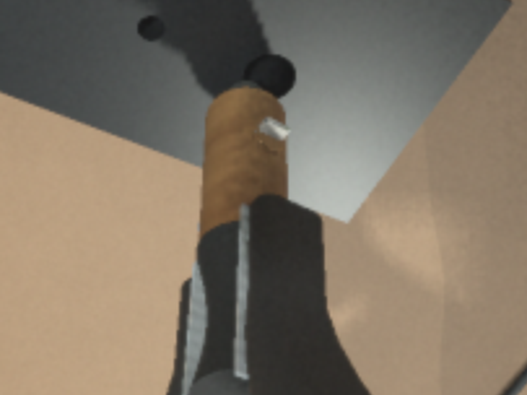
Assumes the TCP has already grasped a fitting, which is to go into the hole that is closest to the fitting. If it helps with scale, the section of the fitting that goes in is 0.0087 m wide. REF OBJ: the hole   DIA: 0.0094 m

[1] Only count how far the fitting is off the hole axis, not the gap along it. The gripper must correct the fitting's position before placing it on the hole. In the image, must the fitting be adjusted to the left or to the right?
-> To the right

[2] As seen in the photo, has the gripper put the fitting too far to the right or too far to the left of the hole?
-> It has put it too far to the left.

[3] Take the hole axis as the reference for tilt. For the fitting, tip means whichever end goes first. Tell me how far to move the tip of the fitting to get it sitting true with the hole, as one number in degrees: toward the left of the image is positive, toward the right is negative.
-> 5°

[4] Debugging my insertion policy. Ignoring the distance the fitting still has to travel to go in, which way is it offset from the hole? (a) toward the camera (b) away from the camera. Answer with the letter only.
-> b

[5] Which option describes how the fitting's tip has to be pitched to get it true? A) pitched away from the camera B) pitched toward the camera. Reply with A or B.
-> A

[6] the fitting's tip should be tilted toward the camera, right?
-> no
